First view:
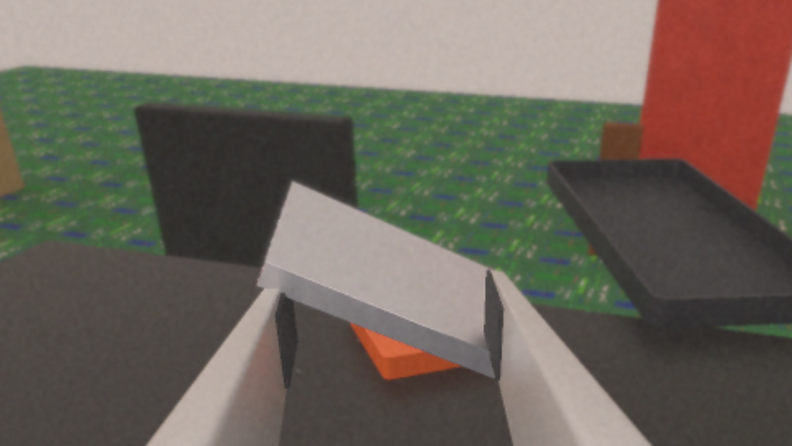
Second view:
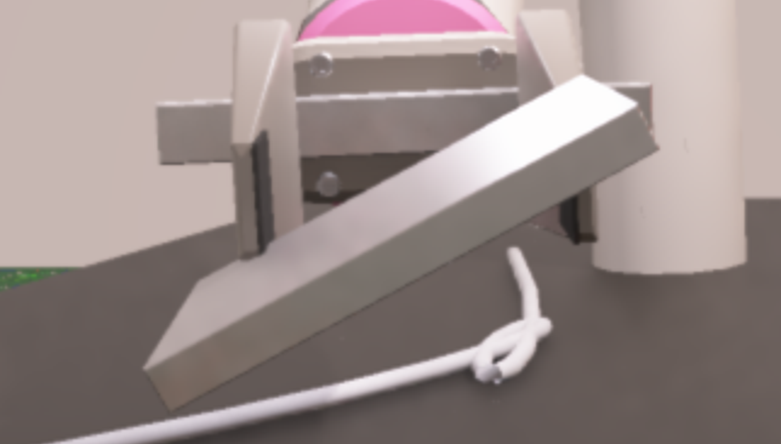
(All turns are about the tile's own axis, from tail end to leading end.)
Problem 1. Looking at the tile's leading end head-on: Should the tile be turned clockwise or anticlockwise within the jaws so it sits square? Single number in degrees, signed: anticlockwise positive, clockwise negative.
-26
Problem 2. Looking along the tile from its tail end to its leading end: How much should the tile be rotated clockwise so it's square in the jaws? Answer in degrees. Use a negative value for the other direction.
-26
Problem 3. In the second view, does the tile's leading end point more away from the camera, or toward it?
Toward
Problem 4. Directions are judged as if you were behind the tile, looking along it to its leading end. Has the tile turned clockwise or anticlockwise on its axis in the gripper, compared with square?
Clockwise
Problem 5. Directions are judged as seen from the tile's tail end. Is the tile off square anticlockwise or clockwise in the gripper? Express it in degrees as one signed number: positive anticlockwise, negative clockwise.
-26
